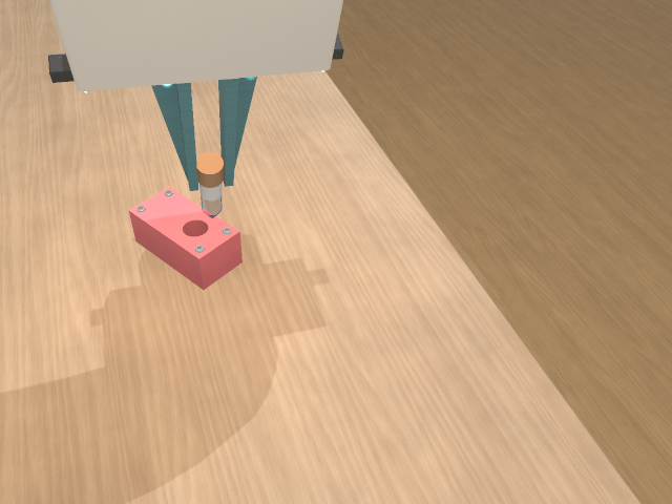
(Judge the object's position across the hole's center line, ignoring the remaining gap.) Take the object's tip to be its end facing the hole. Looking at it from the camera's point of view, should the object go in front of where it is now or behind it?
front
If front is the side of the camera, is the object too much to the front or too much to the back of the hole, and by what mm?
Too much to the back, 1.8 mm.
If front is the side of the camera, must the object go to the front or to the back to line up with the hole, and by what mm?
To the front, 1.8 mm.
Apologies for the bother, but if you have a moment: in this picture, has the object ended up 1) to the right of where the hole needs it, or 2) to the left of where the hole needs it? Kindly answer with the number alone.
1
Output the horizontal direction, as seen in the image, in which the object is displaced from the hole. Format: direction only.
right
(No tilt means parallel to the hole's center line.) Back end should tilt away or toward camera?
away
